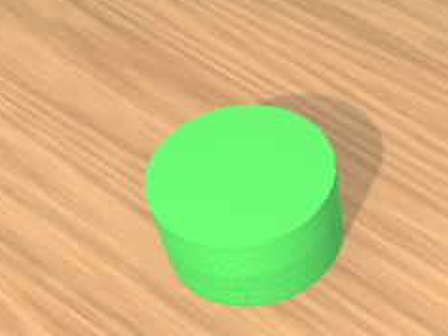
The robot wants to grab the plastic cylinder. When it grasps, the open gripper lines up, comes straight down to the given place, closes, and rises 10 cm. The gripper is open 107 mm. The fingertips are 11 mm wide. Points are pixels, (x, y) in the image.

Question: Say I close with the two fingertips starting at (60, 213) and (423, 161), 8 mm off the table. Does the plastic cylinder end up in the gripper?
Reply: Yes
